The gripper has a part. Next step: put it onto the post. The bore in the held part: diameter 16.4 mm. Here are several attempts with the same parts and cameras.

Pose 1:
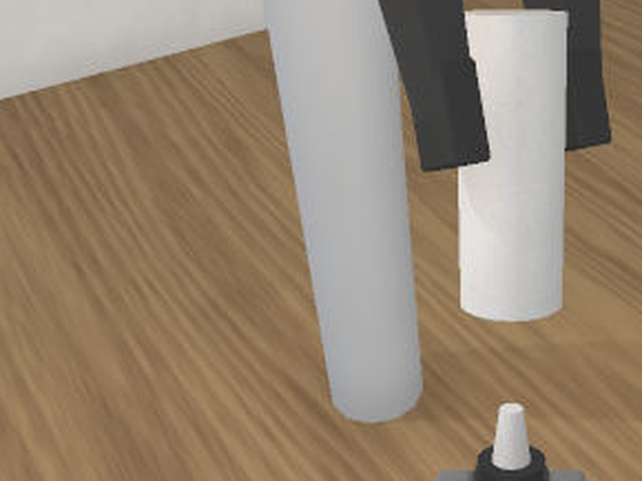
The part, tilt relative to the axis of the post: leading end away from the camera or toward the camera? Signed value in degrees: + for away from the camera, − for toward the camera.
0
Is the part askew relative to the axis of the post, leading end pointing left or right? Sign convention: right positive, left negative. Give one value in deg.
0
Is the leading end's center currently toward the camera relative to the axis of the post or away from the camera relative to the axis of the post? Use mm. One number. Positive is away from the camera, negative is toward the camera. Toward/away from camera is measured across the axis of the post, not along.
0.0
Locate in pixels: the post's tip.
(511, 408)
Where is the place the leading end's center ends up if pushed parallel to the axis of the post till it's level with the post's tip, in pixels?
(511, 408)

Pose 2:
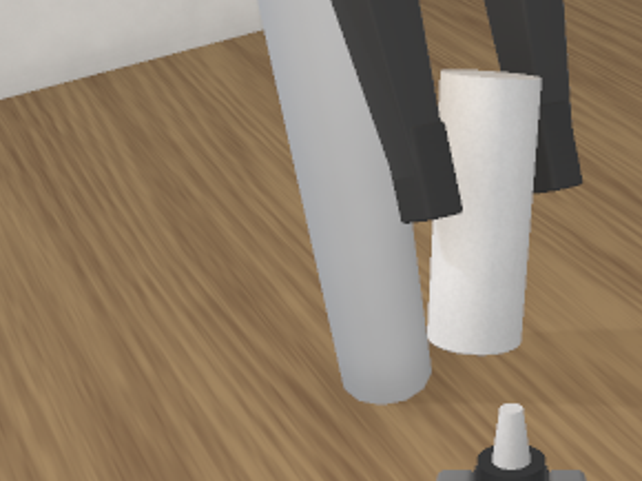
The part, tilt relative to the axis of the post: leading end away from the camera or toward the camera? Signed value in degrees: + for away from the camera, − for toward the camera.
-3
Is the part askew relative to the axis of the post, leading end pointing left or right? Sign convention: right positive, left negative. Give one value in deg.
-4
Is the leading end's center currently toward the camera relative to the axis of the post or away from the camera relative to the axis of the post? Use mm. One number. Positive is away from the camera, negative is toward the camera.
11.0
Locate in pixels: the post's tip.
(511, 408)
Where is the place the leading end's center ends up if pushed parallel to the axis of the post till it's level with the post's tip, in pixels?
(474, 383)

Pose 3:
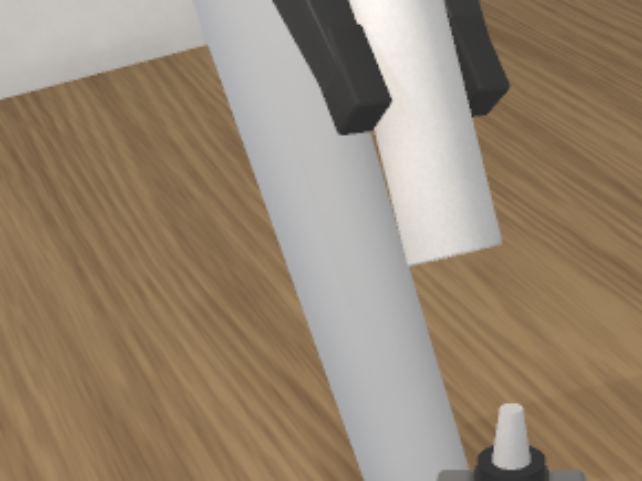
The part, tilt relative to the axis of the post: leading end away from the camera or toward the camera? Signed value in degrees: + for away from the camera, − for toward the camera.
-17
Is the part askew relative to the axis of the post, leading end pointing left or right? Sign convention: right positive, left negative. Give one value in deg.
13
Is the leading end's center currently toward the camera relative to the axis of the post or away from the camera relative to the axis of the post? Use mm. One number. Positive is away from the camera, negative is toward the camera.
10.5
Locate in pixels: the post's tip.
(511, 408)
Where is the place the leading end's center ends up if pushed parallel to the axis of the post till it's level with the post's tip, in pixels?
(458, 385)

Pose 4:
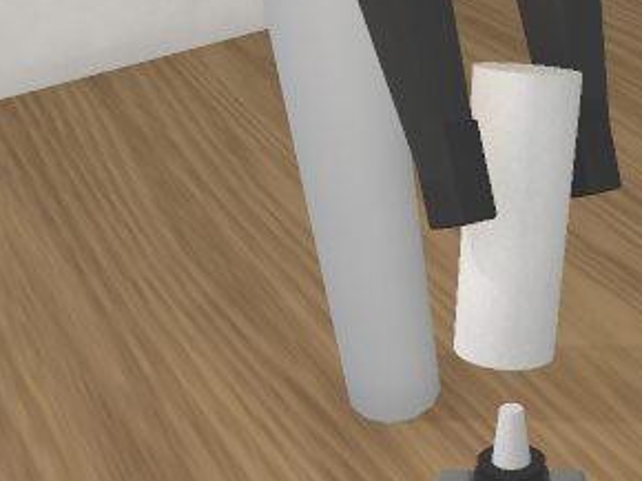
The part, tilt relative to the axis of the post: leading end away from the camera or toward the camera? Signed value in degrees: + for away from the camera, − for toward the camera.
-1
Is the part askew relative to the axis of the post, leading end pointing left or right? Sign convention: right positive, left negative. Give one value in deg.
-5
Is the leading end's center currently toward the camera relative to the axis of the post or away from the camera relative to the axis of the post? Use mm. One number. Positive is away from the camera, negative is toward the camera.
-0.8
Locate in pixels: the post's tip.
(511, 408)
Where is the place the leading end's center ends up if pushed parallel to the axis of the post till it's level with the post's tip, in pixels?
(504, 410)

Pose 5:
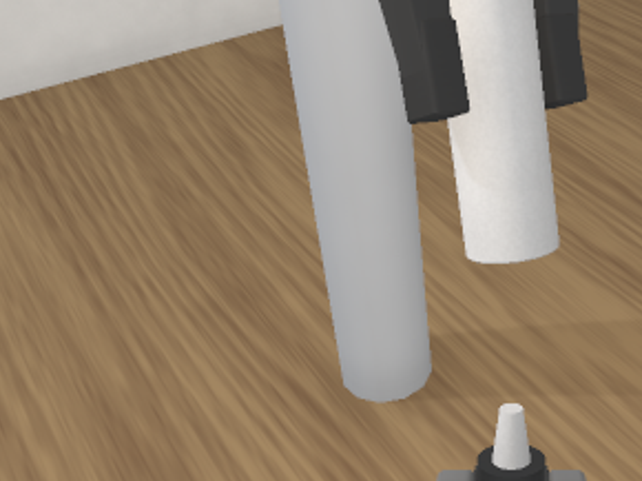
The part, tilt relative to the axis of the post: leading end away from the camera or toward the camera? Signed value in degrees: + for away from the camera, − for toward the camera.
-2
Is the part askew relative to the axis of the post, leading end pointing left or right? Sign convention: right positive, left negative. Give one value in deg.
7
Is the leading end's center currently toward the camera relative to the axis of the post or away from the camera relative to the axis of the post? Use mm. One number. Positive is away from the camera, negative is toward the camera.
16.7
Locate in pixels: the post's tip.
(511, 408)
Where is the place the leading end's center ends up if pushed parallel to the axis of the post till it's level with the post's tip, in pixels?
(512, 371)

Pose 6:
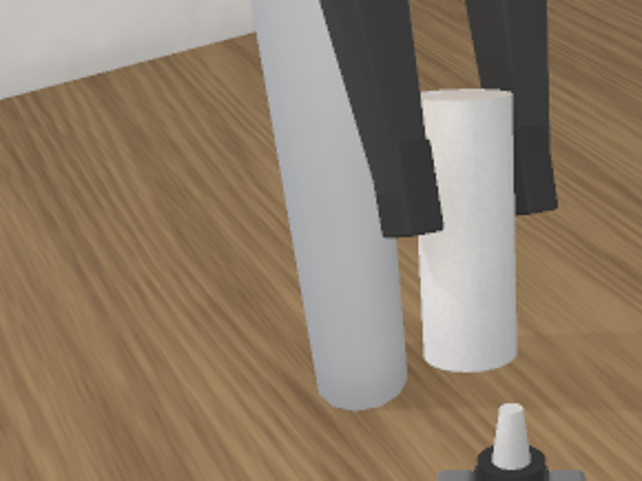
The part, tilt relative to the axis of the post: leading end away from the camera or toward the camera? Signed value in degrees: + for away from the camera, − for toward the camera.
-1
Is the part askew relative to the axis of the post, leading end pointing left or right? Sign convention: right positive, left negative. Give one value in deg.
1
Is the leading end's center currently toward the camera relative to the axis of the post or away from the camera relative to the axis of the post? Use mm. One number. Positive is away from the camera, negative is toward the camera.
12.0
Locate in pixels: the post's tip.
(511, 408)
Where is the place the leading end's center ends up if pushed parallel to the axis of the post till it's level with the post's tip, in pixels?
(471, 381)

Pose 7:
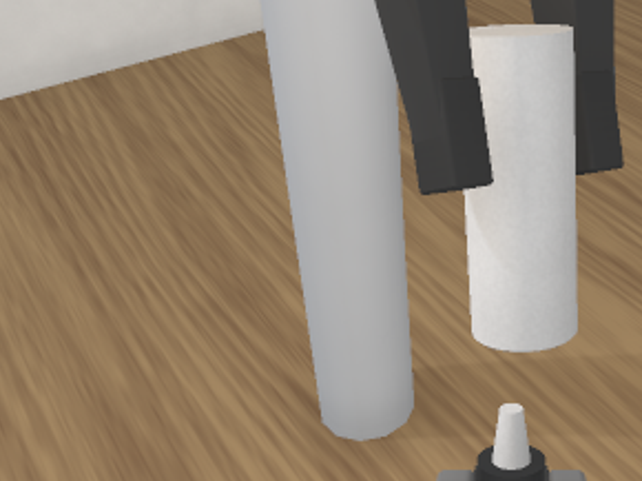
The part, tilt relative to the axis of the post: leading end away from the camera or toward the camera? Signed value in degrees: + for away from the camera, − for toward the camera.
2
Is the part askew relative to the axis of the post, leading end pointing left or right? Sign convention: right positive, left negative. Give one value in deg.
2
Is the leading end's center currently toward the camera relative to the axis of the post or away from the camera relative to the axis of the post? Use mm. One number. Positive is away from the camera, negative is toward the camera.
-7.5
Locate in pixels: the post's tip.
(511, 408)
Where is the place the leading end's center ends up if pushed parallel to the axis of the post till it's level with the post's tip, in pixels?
(524, 426)

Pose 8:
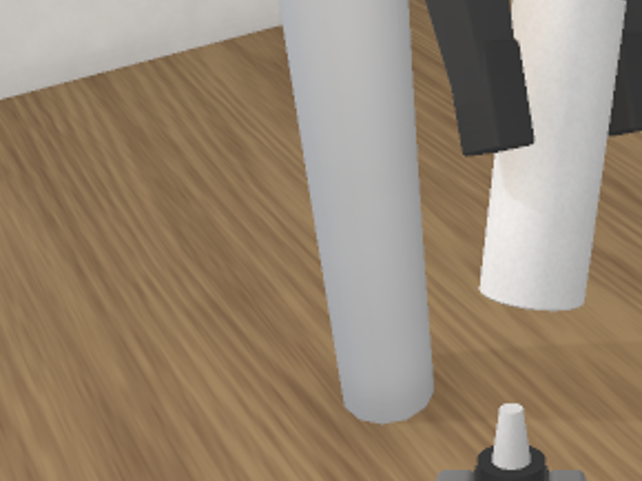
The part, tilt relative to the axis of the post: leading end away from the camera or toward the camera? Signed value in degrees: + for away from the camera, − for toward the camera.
-6
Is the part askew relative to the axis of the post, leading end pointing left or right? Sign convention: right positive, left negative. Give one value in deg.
-7
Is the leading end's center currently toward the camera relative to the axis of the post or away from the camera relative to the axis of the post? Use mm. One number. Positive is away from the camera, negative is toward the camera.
-5.3
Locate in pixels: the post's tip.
(511, 408)
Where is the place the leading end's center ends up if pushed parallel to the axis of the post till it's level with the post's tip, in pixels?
(530, 421)
